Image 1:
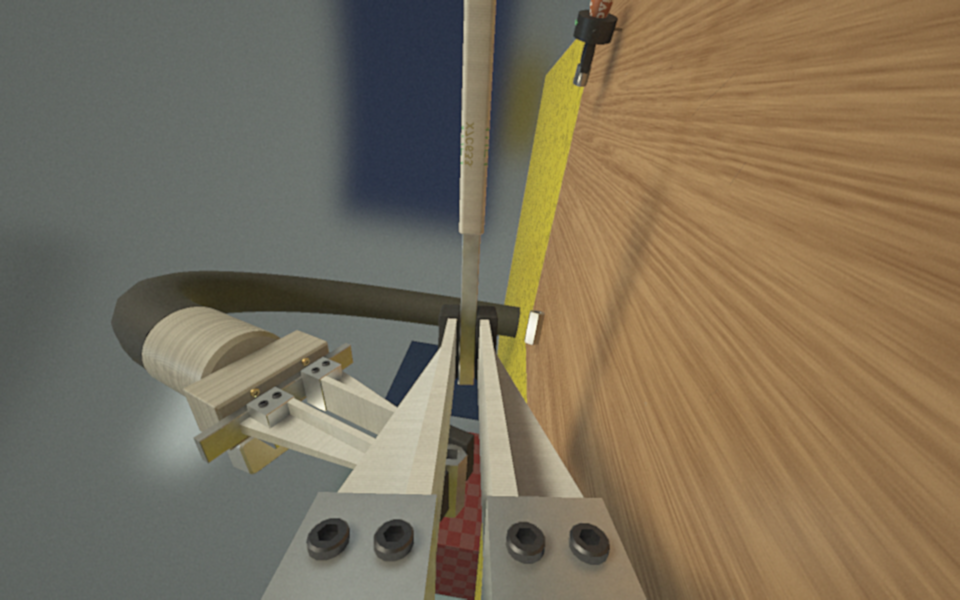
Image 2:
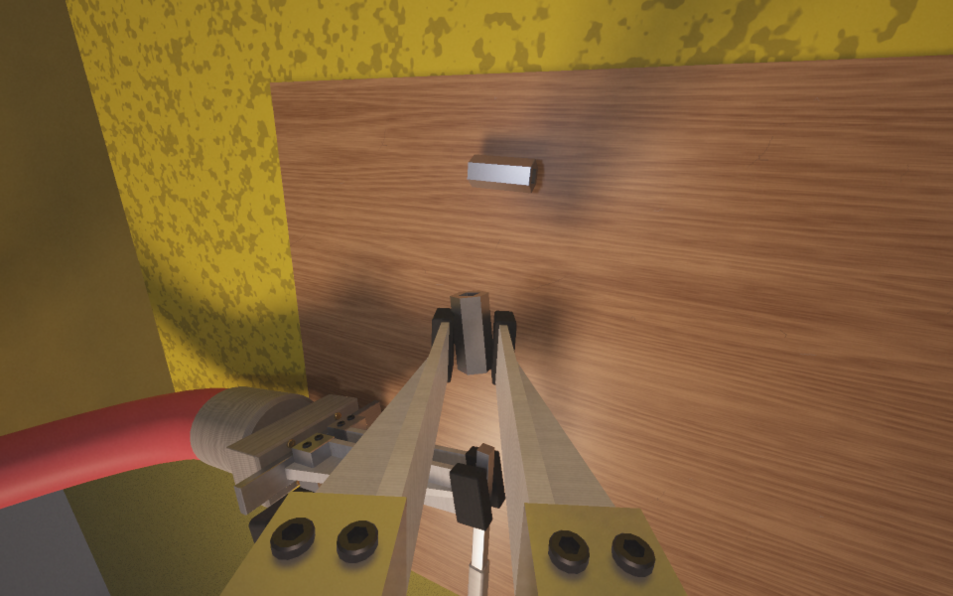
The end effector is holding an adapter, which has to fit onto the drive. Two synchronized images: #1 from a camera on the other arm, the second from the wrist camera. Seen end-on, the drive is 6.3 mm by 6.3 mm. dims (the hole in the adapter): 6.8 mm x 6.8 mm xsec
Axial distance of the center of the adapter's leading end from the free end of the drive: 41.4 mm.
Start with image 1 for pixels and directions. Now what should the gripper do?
Tilt the adapter's back end 8° away from the camera, pivoting on its leading end. Roll it 2° clockwise, as seen from its back end. Shift the adapter 6 mm right and 4 mm away from the camera. Then slide it straight on.
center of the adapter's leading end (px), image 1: (450, 454)
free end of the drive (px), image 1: (466, 379)
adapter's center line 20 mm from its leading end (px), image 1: (449, 487)
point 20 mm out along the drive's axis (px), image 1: (464, 414)
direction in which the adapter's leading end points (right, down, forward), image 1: [0.06, -0.95, -0.31]
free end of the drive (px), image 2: (485, 448)
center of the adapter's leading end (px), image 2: (476, 368)
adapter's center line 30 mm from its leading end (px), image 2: (469, 298)
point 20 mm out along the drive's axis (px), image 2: (488, 409)
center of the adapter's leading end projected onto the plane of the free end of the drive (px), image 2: (472, 453)
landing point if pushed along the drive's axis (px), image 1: (451, 385)
